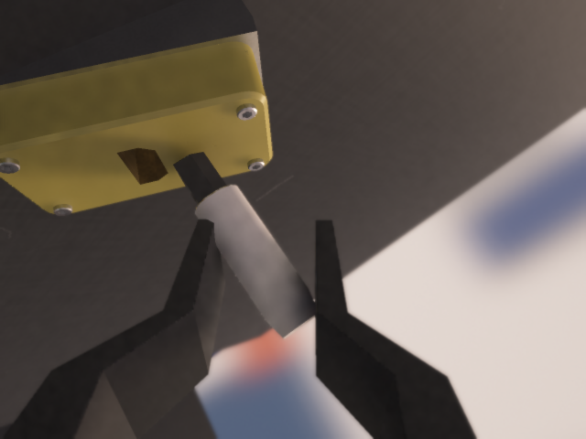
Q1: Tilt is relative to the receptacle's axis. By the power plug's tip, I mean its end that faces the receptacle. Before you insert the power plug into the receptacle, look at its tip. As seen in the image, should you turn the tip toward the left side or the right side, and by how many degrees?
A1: The right side, 21 degrees
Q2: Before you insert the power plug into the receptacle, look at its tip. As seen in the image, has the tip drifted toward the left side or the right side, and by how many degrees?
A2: The left side, 21 degrees
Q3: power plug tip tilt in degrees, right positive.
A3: -21
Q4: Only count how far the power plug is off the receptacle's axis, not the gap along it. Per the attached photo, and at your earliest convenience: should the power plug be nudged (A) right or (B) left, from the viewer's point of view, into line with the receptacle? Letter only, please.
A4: B
